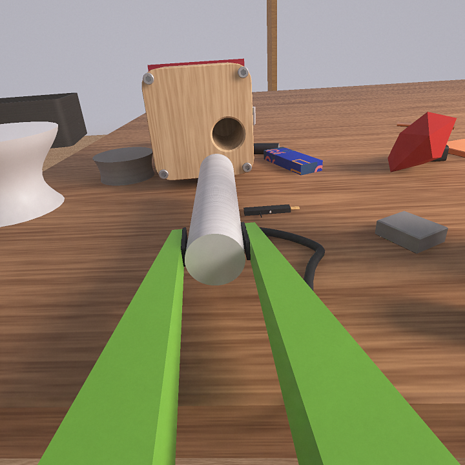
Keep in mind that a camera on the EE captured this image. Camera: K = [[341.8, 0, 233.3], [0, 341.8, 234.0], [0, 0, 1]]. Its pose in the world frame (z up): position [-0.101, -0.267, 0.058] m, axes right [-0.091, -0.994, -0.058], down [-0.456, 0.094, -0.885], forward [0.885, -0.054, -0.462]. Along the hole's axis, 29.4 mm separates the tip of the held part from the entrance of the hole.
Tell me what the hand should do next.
Swing the held part's rear end 3 degrees right, pivoting on its tip. Move the held part 9.5 mm right and 16.6 mm up in the image. Then slide it straight in.
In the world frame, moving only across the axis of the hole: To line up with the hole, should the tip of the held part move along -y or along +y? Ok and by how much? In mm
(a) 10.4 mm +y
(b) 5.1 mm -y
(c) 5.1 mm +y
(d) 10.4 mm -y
d
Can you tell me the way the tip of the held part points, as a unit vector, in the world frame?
[1.00, -0.05, 0.00]
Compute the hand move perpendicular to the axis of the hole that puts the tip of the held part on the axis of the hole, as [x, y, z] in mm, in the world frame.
[-0.1, -10.4, 16.0]
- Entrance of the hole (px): x=228, y=134
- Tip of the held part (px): x=216, y=170
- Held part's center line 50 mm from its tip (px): x=216, y=199
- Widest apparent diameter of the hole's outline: 32 px
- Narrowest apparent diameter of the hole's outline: 31 px
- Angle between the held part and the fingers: 3 degrees
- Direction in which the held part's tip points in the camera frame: [-0.04, -0.46, 0.89]
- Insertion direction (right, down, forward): [-0.08, -0.46, 0.89]
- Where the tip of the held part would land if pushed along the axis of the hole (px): x=215, y=158
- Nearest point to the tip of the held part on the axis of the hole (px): x=231, y=144
